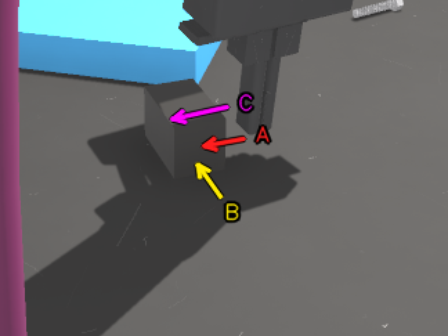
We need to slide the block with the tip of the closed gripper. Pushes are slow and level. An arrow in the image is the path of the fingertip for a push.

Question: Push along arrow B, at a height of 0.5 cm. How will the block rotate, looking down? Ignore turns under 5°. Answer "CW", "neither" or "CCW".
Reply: neither
